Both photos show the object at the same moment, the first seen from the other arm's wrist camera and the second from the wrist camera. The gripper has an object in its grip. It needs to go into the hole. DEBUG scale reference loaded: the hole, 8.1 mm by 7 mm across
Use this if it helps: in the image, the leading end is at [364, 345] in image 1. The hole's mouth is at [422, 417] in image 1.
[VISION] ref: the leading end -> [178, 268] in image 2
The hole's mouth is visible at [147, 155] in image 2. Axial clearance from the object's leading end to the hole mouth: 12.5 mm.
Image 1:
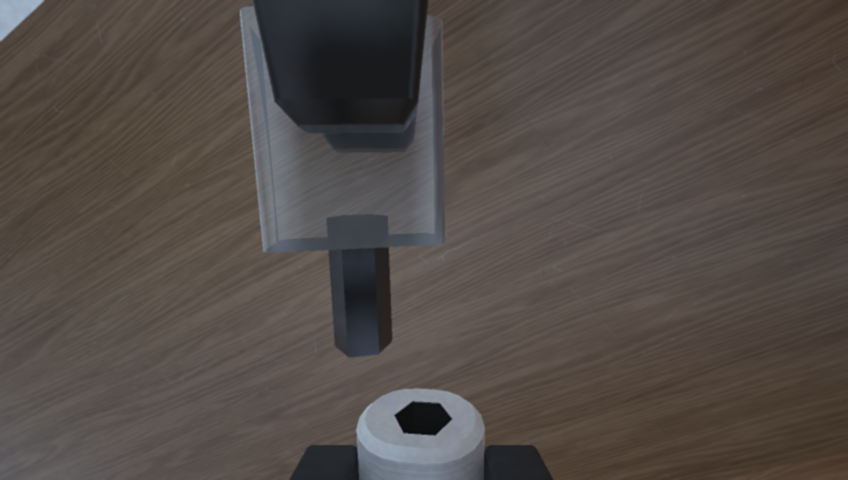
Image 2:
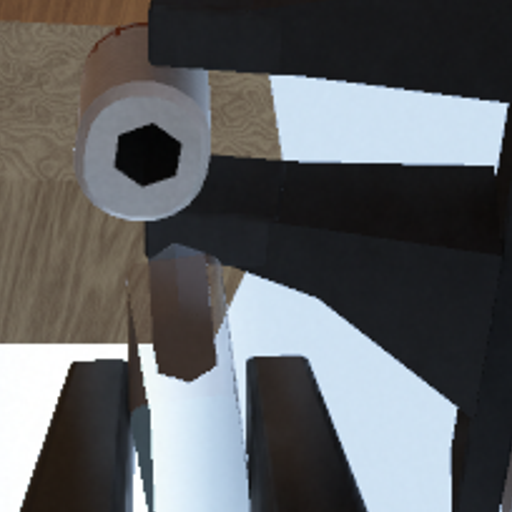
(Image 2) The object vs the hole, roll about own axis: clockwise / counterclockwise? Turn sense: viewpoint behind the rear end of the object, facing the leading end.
Counterclockwise
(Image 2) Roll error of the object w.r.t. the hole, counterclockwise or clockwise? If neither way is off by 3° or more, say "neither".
Counterclockwise
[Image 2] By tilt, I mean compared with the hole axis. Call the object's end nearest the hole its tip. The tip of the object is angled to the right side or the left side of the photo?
It is angled to the left side.
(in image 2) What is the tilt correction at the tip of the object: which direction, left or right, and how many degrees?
Right, 2°
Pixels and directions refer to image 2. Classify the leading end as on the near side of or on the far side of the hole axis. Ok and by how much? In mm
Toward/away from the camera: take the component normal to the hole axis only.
Far side, 7 mm
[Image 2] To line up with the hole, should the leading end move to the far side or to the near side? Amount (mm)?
Near side, 7 mm
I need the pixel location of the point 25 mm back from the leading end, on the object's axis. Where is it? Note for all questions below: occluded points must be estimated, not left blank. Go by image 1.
[353, 142]
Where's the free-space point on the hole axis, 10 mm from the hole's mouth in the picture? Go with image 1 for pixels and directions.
[421, 350]
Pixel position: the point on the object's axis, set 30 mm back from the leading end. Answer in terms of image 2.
[191, 439]
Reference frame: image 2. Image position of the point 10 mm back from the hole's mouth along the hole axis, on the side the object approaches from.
[147, 199]
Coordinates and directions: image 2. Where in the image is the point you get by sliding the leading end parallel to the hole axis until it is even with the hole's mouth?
[177, 211]
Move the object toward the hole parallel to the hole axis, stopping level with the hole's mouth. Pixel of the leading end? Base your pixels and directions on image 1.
[367, 435]
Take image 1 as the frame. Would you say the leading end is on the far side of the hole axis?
No
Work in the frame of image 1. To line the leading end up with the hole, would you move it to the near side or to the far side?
Far side
